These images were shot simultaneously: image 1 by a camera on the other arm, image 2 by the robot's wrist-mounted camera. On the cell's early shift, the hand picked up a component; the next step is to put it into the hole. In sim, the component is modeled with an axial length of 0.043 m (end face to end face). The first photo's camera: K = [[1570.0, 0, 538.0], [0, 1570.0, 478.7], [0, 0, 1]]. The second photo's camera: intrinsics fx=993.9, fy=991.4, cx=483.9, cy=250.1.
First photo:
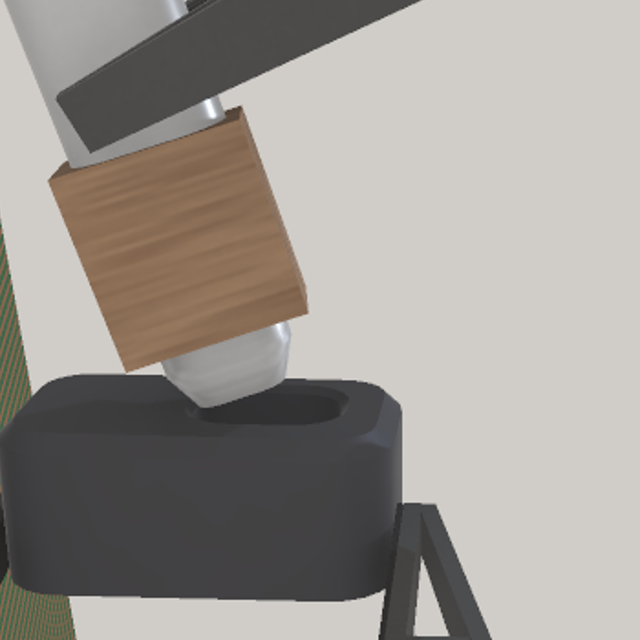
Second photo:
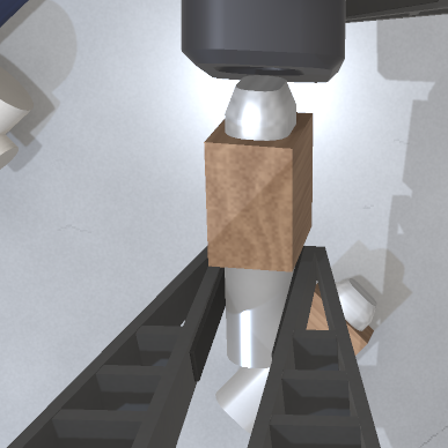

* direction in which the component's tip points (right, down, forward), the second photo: [0.08, -0.91, -0.40]

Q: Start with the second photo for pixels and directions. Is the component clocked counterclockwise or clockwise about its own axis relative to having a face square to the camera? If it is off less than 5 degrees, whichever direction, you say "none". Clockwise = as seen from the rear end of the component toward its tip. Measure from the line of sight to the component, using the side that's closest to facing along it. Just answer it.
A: counterclockwise

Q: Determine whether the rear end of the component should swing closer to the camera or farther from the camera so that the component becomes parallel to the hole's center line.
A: closer

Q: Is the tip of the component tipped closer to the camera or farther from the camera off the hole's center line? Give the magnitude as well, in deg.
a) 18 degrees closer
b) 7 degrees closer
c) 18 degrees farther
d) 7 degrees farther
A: a
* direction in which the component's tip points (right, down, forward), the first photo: [0.28, 0.89, 0.36]
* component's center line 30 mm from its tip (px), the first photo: [129, 91]
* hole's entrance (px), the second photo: [260, 71]
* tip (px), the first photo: [242, 388]
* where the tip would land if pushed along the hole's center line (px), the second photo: [261, 72]
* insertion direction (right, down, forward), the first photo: [-0.03, 0.93, 0.37]

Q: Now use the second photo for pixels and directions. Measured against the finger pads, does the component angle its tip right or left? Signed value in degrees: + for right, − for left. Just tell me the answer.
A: +3
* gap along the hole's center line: 2 mm
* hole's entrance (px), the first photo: [268, 403]
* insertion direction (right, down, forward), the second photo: [0.03, -0.99, -0.10]

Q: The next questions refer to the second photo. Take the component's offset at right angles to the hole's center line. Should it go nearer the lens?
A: Yes

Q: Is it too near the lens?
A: No
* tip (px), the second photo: [261, 83]
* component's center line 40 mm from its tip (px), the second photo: [264, 330]

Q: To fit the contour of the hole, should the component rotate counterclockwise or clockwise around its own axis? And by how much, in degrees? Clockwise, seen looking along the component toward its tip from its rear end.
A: clockwise, 9 degrees
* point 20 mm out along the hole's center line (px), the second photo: [259, 213]
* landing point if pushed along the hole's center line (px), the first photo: [243, 403]
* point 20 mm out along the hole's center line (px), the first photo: [260, 203]
